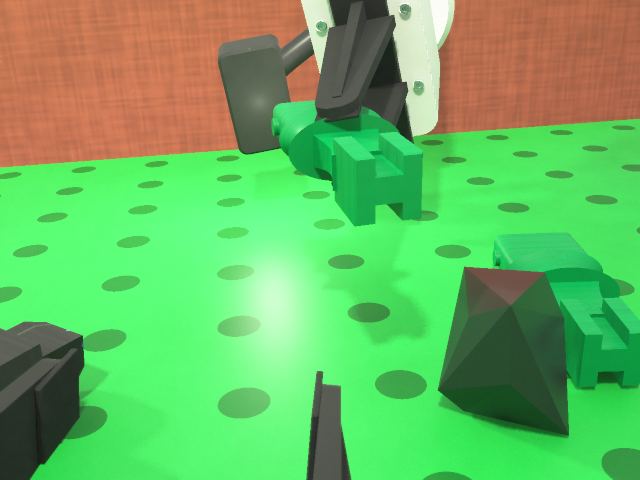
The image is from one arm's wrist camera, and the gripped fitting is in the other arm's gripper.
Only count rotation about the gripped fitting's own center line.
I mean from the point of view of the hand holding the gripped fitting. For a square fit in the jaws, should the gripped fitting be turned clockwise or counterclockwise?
clockwise
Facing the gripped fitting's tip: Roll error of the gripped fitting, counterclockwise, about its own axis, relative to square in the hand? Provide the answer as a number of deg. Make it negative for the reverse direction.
-14
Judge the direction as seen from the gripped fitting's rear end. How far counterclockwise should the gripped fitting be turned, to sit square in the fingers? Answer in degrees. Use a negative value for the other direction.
-14
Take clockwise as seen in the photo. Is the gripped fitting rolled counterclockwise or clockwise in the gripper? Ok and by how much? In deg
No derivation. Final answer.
14° clockwise
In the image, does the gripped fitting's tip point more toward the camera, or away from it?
toward
